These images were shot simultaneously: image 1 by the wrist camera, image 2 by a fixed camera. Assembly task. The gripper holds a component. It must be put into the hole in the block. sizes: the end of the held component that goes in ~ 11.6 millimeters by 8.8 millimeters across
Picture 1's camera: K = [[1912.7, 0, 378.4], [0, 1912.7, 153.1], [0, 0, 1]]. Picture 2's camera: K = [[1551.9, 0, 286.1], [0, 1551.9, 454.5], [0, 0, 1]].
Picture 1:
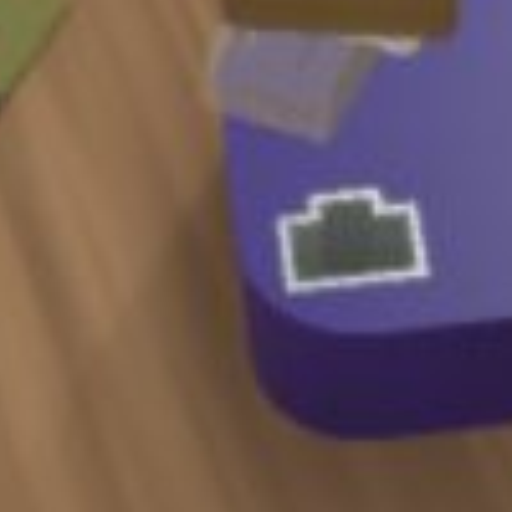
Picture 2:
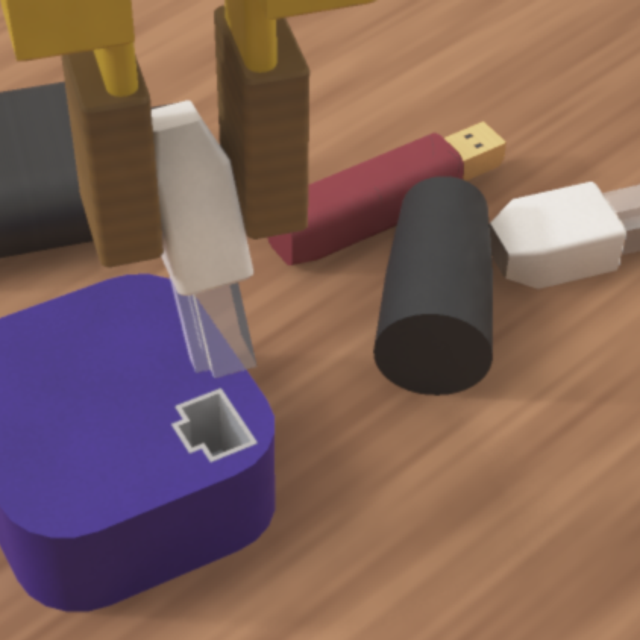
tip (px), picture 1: (265, 98)
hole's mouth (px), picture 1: (352, 246)
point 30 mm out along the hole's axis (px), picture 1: (348, 47)
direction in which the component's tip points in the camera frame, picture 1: [-0.37, 0.61, 0.71]
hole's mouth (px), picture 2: (215, 424)
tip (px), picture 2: (228, 357)
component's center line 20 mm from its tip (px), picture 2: (200, 237)
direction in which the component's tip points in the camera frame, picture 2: [0.18, 0.84, 0.51]
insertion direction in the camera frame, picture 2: [0.00, 0.63, 0.78]
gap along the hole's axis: 23.7 mm
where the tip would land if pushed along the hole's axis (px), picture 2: (232, 455)
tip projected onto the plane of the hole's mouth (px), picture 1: (277, 250)
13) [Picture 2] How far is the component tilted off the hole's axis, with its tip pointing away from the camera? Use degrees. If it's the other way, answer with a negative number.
-20.1
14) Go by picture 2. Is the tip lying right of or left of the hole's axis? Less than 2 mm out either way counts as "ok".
right
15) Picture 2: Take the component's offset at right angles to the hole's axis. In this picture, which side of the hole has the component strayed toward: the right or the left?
It has strayed toward the right.
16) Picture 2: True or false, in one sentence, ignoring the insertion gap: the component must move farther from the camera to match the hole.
True, it must move farther from the camera.
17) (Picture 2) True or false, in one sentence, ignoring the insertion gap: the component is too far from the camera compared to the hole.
False, it is not too far from the camera.
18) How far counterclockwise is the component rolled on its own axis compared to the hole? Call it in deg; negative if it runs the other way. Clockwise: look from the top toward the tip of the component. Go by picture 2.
-12.3
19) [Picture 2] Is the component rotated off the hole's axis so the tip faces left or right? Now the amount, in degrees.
9.2° right
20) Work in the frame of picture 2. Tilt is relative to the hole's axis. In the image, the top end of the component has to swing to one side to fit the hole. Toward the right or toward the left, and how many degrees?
Toward the right, 9.2°
